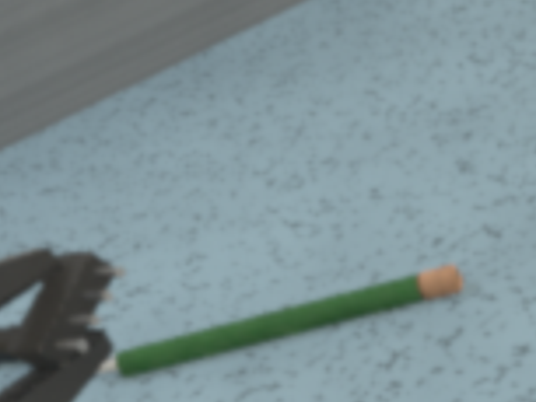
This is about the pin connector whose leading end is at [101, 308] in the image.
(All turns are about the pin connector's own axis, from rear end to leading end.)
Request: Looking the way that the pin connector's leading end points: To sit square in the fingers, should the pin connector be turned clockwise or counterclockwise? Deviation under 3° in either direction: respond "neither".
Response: counterclockwise
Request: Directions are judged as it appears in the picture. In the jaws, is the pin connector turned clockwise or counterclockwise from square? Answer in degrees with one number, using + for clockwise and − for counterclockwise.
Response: -26
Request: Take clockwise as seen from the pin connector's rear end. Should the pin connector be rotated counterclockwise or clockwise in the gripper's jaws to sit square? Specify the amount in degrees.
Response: counterclockwise, 26°
